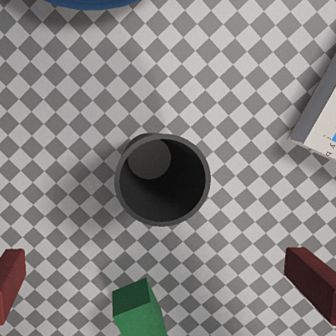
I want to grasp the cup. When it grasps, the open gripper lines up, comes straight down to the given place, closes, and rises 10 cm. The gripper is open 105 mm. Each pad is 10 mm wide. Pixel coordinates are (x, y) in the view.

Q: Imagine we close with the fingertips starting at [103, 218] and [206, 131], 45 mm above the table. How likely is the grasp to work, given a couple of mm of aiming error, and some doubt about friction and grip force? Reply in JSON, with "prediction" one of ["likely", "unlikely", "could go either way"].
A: {"prediction": "likely"}
